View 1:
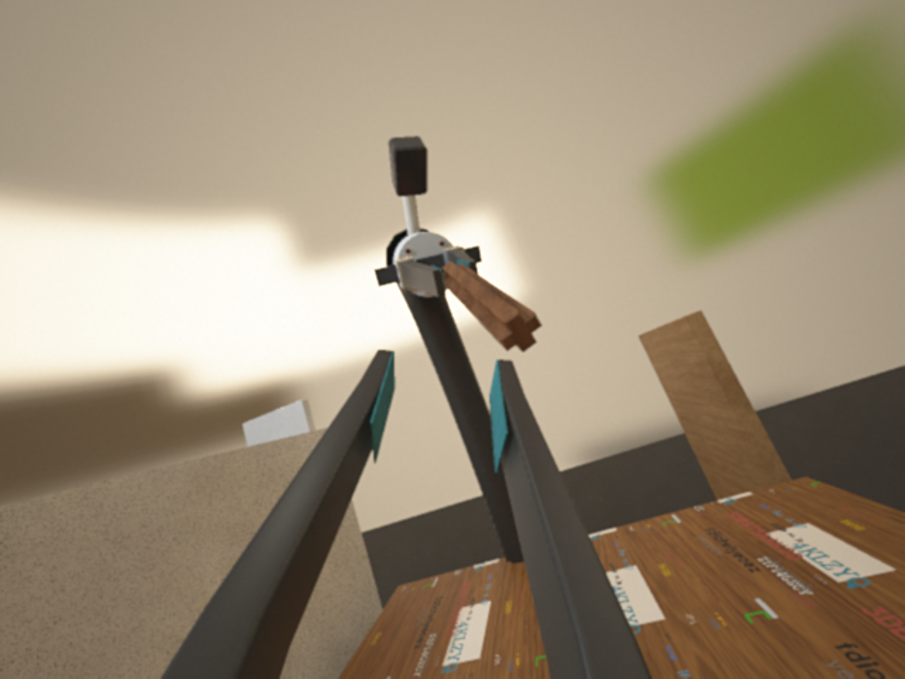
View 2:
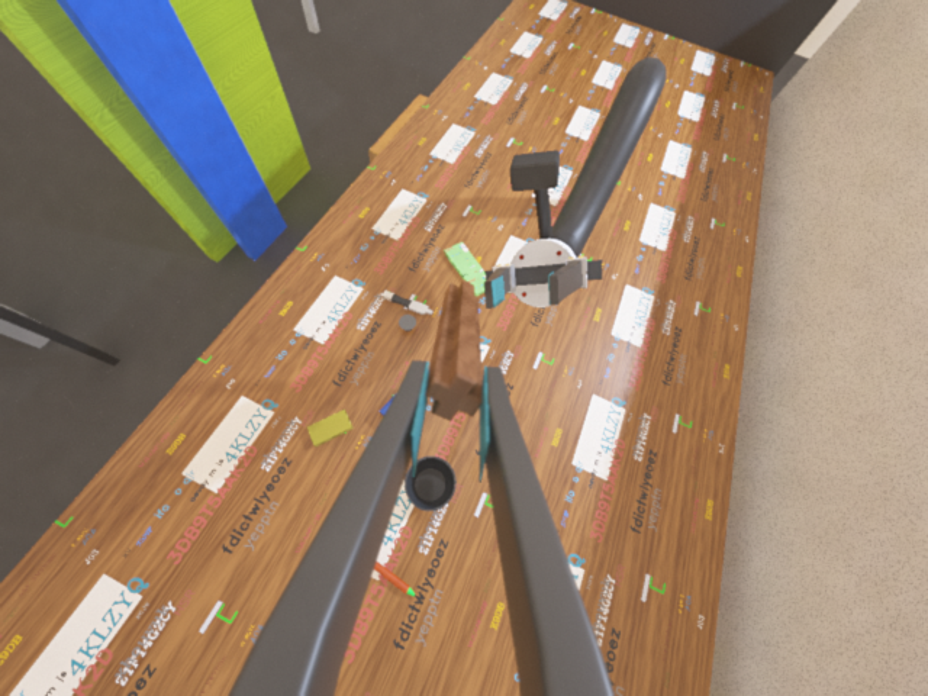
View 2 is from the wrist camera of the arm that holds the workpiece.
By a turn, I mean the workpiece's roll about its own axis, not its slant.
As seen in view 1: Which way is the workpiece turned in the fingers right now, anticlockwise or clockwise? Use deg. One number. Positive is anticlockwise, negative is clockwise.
+23.8
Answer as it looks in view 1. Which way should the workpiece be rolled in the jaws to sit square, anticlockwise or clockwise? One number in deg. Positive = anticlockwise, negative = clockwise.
-23.8
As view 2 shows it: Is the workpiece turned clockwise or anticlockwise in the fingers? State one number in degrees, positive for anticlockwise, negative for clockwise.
-23.8
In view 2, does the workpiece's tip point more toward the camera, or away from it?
away
